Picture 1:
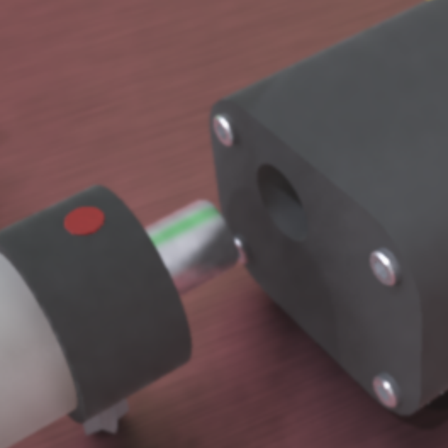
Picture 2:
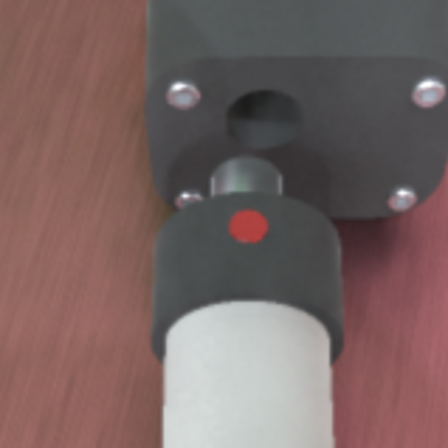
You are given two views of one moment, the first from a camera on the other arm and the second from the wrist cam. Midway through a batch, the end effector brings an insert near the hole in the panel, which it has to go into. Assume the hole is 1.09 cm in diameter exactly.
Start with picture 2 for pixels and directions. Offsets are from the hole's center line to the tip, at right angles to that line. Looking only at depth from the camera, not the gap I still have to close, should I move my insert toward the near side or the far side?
Toward the near side.
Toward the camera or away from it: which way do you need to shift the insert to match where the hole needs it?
Toward
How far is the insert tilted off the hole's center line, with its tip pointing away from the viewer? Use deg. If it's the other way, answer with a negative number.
0.1
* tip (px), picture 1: [218, 232]
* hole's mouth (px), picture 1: [281, 202]
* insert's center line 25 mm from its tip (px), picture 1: [37, 328]
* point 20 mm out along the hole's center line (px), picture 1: [145, 276]
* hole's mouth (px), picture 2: [264, 120]
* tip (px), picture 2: [246, 179]
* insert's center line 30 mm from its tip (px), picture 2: [247, 376]
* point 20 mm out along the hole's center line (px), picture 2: [268, 243]
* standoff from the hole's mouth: 8.2 mm
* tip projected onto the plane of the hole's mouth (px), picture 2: [245, 131]
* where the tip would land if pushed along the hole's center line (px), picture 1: [271, 204]
